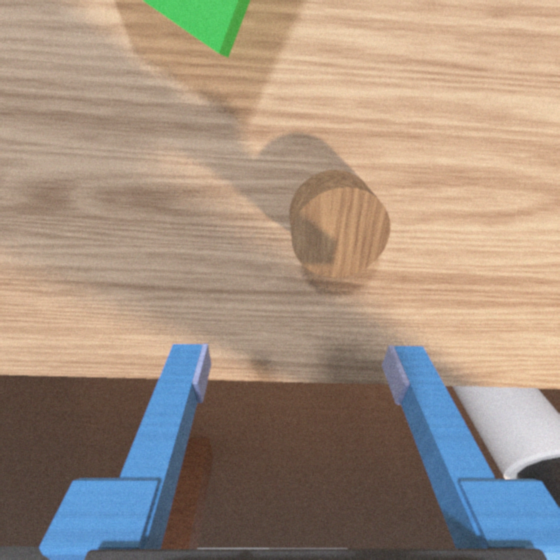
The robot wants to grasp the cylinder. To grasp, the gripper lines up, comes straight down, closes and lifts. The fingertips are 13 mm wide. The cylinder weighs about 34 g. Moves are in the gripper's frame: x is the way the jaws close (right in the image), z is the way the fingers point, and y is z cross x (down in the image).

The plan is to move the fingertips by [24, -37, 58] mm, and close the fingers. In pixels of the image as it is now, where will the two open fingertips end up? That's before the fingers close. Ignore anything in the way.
[269, 220] and [412, 222]

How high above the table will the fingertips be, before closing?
19 mm

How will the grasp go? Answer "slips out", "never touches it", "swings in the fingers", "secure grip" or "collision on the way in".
secure grip

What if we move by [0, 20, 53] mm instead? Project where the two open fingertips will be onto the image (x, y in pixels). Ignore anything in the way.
[230, 309] and [351, 310]

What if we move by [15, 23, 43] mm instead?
[253, 323] and [378, 324]

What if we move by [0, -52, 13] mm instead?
[199, 227] and [406, 231]

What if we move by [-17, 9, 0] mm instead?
[174, 367] and [342, 368]
